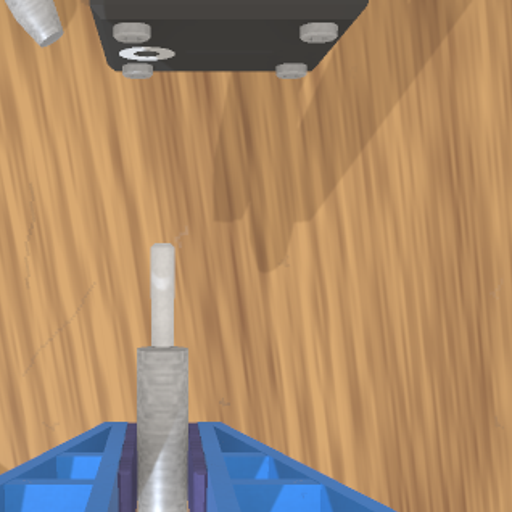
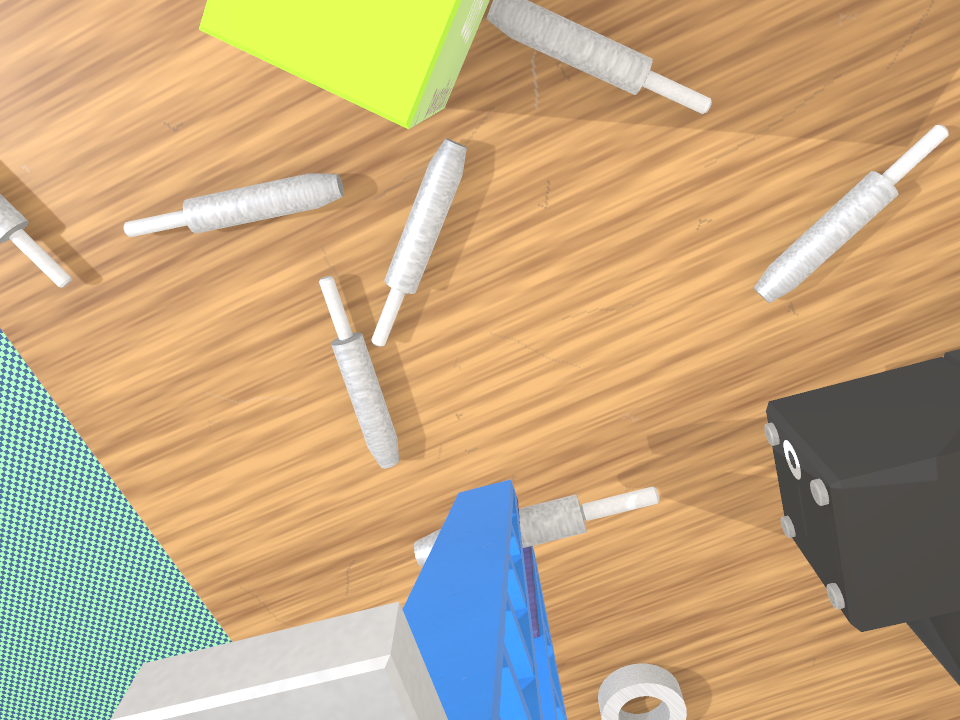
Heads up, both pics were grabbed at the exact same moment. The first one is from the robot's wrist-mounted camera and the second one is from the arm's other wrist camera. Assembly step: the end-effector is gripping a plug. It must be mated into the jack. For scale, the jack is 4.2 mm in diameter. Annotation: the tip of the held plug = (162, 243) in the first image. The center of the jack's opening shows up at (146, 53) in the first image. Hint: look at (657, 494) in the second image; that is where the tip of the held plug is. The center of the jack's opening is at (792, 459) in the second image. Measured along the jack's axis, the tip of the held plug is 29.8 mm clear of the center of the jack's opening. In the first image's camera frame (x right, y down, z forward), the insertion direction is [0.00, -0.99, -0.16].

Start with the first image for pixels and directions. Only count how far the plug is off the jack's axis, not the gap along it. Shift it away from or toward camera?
Toward
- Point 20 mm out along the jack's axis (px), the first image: (147, 182)
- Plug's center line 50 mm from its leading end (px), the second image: (450, 545)
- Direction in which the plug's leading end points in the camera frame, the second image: [0.96, -0.27, -0.11]
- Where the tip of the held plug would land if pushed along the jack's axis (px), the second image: (787, 461)
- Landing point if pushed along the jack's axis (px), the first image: (162, 58)
